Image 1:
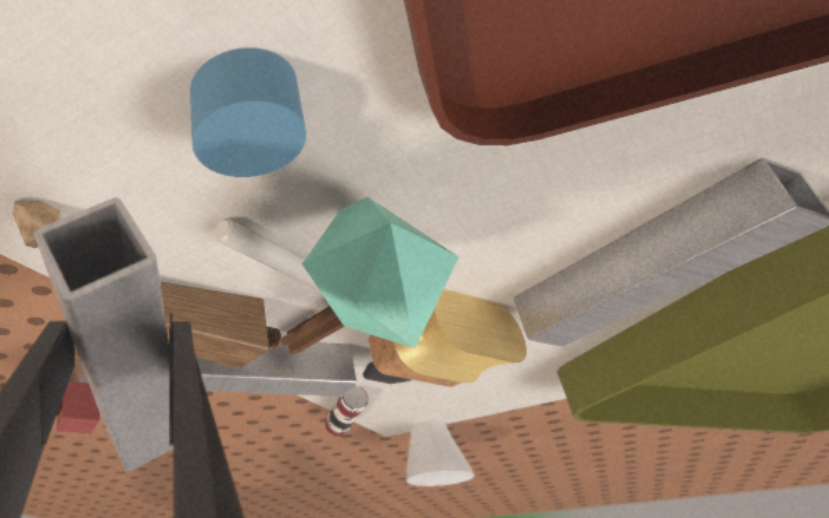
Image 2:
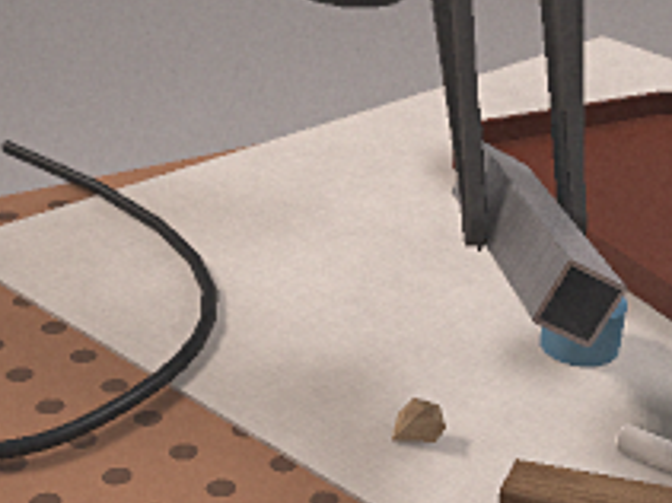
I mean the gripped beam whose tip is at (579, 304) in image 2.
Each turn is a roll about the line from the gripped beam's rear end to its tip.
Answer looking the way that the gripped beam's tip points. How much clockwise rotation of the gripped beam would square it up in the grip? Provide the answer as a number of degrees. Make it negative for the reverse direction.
27.2
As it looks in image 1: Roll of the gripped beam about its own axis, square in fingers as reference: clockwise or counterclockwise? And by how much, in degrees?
27.2° counterclockwise
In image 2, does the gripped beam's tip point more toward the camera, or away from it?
Toward
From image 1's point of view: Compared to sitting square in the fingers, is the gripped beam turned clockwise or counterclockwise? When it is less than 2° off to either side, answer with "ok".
Counterclockwise
